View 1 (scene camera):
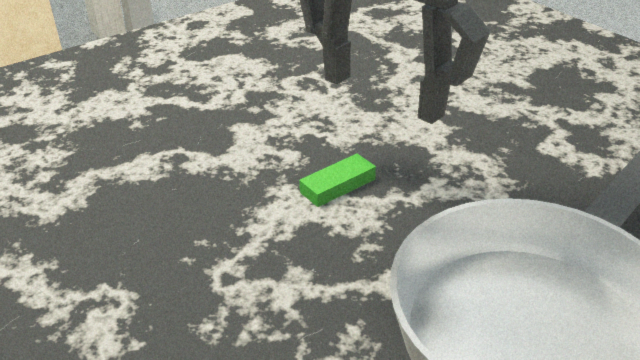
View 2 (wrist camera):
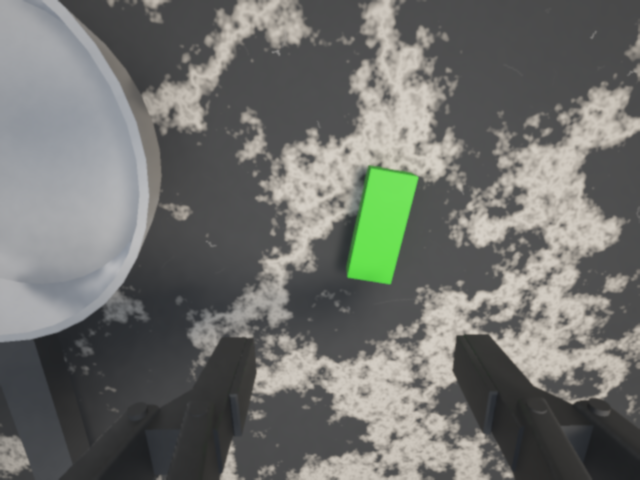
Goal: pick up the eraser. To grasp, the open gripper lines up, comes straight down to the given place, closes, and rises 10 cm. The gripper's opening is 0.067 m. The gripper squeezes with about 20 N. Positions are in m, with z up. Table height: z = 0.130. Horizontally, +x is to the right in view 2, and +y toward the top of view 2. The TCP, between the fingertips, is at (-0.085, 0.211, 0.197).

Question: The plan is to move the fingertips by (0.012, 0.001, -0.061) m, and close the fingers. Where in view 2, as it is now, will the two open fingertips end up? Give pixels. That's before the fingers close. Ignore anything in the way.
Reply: (300, 275) and (437, 273)

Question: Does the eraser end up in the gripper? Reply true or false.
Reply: true
